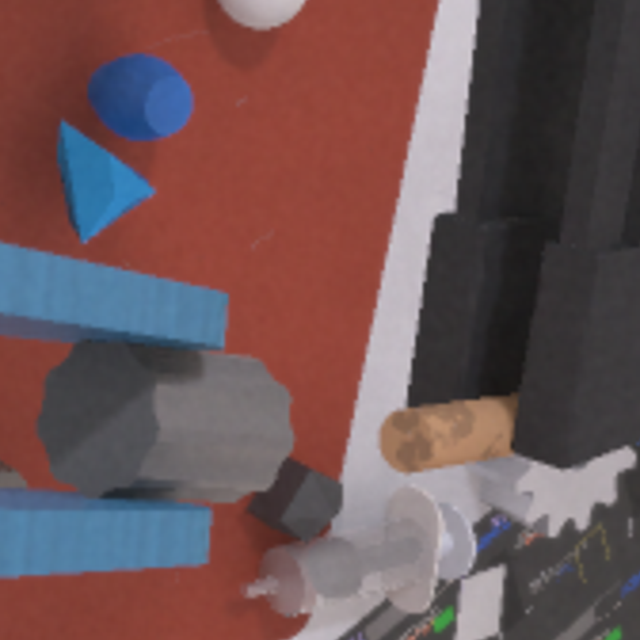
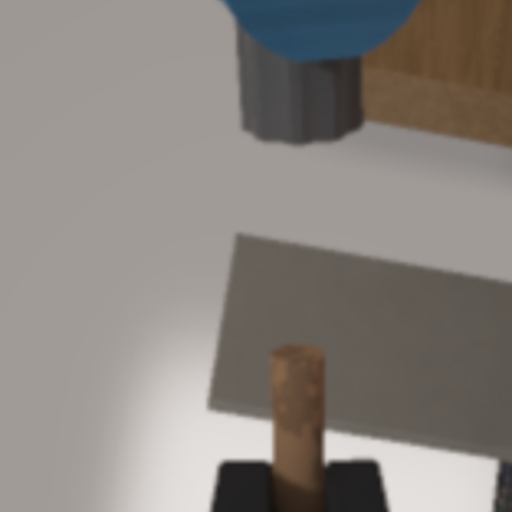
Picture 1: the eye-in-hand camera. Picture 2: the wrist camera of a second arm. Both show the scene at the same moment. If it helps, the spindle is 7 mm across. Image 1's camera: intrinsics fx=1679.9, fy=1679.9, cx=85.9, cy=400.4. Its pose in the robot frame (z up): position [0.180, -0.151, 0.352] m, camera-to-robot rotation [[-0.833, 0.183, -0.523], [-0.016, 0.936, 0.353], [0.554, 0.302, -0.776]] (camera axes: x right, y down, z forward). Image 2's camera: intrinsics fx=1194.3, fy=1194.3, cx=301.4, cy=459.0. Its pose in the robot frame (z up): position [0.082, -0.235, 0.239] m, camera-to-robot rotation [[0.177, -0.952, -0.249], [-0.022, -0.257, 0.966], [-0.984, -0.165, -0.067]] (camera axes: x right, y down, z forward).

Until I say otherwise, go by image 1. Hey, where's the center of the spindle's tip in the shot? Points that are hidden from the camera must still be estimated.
(405, 441)
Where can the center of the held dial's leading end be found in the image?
(235, 428)
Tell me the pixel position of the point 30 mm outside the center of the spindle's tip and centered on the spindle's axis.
(229, 468)
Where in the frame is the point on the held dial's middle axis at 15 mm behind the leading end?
(136, 420)
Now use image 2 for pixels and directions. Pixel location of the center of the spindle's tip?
(298, 353)
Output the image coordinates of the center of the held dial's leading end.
(302, 126)
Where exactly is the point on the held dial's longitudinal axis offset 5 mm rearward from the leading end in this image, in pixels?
(301, 82)
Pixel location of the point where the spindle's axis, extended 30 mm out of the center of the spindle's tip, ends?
(295, 113)
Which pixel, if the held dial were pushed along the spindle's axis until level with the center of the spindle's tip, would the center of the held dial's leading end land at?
(304, 363)
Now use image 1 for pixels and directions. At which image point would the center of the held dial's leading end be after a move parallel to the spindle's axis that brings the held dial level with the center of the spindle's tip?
(406, 406)
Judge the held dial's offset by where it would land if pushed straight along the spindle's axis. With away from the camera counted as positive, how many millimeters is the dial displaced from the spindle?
-0.7 mm
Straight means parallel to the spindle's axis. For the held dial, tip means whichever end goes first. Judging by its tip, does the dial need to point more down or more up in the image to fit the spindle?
up
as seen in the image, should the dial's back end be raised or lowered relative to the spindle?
it should be lowered.
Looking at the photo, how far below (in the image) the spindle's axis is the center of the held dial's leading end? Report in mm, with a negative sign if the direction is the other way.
-3.7
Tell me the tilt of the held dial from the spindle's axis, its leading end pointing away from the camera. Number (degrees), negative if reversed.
5
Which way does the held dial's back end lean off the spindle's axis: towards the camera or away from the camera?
towards
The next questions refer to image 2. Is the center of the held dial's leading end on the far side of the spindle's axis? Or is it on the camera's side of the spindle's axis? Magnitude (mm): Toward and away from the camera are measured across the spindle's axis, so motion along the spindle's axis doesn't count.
3.7 mm to the camera's side
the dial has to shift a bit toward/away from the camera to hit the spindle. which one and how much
away, 3.7 mm
